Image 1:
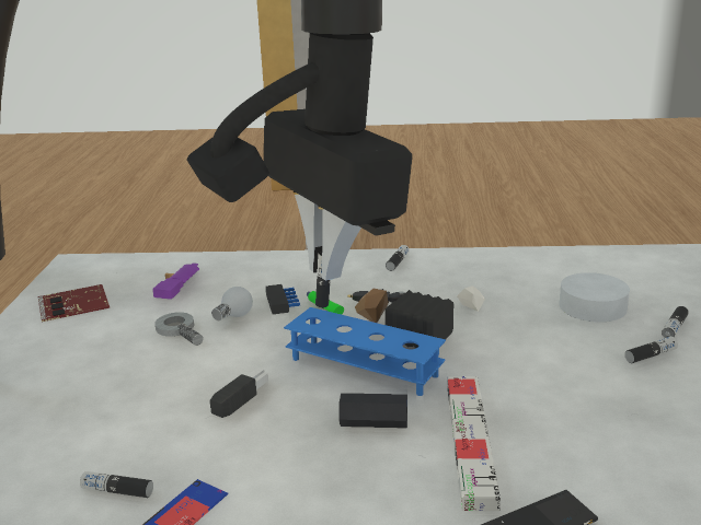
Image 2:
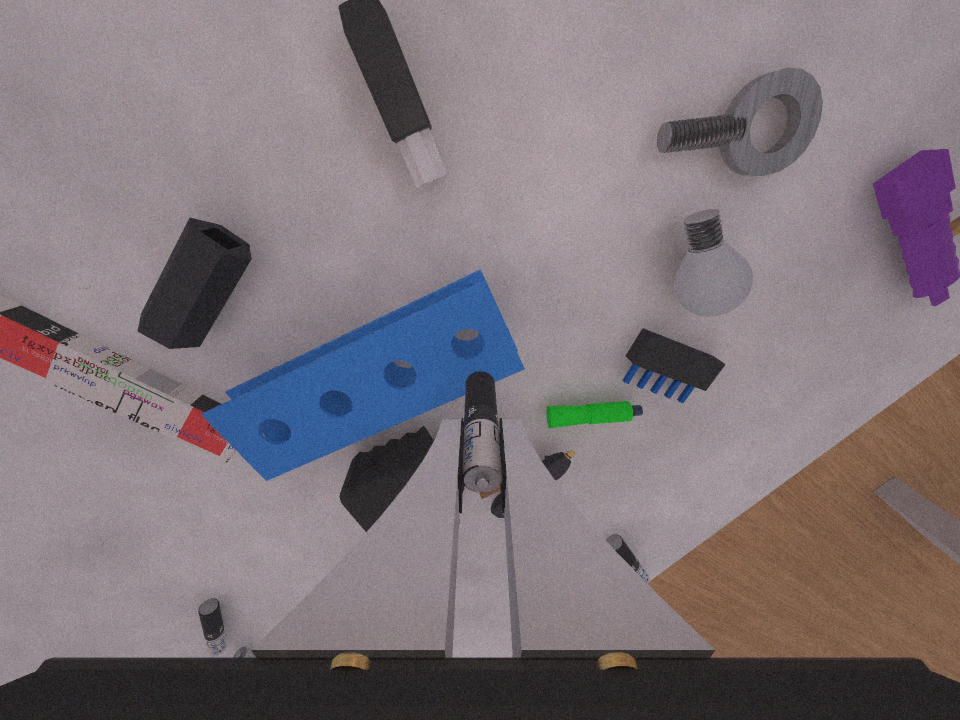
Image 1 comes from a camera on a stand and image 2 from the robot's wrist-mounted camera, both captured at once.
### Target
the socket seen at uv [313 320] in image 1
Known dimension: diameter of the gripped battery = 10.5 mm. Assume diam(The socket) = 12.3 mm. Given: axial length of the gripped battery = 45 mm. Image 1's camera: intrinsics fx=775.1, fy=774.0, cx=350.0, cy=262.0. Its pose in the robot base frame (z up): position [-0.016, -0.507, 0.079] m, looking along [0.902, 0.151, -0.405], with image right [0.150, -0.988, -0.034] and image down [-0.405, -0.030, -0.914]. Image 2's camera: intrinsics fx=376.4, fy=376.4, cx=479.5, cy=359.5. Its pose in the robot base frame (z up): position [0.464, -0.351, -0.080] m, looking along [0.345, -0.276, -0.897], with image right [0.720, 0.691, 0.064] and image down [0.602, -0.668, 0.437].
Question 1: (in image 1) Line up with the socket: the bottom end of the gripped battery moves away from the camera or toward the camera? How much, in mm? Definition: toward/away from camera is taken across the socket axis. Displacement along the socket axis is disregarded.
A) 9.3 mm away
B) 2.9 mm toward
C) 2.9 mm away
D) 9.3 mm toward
D

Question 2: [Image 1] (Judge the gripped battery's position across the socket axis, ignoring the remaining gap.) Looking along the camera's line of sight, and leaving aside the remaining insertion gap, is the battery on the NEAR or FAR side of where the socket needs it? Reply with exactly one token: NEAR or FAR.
FAR

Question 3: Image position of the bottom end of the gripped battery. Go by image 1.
x=322, y=304

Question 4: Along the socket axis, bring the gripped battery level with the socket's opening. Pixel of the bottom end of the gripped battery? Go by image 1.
x=322, y=314

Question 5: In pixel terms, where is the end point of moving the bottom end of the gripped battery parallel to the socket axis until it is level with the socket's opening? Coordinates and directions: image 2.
x=478, y=371

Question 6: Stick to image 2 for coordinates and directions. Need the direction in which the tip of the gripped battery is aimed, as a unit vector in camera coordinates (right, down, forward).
[-0.01, -0.51, 0.86]

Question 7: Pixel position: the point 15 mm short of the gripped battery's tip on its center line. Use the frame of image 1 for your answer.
x=323, y=287

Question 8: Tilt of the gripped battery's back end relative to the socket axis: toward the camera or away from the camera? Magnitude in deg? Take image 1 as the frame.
0°

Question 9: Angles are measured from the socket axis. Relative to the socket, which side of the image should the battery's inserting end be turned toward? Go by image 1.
Right

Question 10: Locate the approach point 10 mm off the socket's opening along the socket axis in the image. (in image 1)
x=312, y=309

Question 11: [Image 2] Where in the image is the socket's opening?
x=467, y=344

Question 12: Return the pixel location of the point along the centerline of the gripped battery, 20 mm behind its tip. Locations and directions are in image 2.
x=481, y=419

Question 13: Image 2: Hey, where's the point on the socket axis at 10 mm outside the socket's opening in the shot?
x=468, y=356

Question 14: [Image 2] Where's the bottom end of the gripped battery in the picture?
x=480, y=383

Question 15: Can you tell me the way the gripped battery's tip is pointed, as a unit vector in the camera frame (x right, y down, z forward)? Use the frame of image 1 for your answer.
[-0.07, 0.92, 0.40]

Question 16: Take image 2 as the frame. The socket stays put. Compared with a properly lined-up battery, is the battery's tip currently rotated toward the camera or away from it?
The tip is rotated 5° toward the camera.
